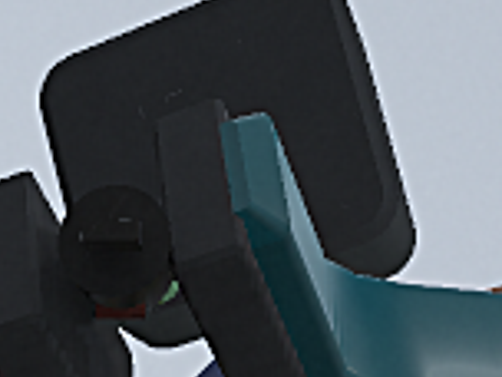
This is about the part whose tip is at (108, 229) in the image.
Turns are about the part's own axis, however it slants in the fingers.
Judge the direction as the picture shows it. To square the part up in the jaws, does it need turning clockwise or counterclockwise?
counterclockwise
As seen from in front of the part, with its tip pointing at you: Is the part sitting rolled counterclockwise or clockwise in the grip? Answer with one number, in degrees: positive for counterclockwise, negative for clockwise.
-18
